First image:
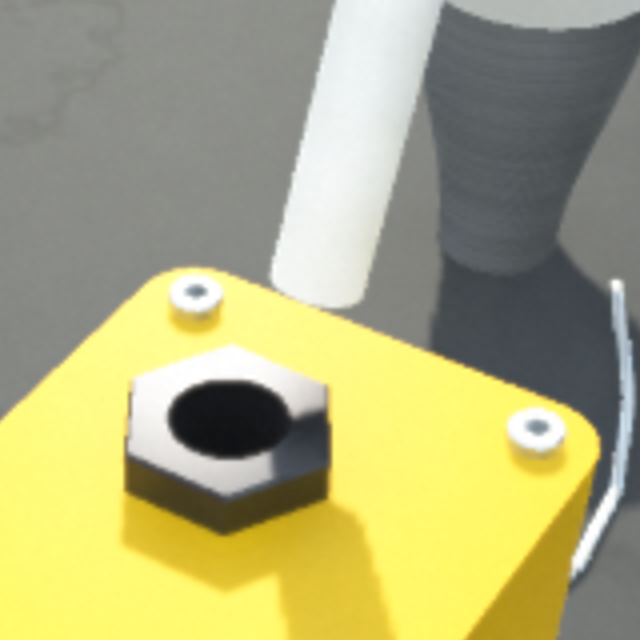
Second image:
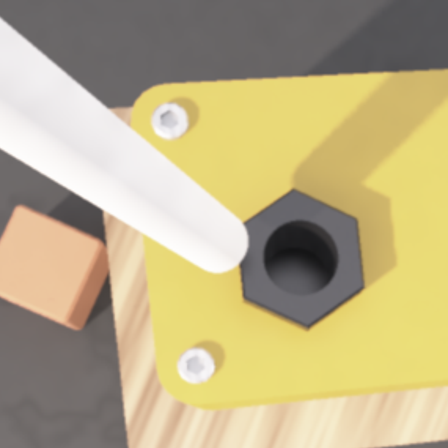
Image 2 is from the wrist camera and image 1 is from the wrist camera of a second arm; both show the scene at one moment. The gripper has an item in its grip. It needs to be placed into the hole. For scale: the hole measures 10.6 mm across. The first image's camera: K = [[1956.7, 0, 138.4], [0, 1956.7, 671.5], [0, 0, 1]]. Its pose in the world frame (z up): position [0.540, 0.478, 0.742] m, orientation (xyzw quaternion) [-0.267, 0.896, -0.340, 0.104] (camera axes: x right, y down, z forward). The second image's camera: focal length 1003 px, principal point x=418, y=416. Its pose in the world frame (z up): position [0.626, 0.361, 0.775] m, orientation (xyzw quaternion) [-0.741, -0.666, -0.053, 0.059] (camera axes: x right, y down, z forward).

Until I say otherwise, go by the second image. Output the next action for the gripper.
Tilt the item's rear end 15° to the right, pivoting on its tip. Move the item 11.1 mm to the right. Then slide it straight in.
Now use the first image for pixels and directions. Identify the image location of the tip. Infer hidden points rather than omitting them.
x=316, y=284
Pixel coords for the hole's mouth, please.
x=228, y=417
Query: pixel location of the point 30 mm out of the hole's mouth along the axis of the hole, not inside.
x=241, y=103
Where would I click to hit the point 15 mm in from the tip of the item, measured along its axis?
x=360, y=114
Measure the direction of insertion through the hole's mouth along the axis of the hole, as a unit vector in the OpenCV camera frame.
[0.00, 0.66, 0.75]
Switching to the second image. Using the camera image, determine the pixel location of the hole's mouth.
x=301, y=257
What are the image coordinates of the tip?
x=218, y=241
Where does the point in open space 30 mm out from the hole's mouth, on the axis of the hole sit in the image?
x=312, y=211
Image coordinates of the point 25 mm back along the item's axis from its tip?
x=148, y=192
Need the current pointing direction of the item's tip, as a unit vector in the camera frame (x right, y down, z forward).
[0.10, 0.04, 0.99]
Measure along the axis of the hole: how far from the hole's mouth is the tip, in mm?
7.5 mm
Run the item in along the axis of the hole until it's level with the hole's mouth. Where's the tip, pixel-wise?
x=220, y=252
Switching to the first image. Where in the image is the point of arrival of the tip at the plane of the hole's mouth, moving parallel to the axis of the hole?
x=311, y=354
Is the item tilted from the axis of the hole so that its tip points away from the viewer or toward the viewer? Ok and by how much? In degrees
Toward, 12°
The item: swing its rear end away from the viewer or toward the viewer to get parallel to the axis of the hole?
Toward
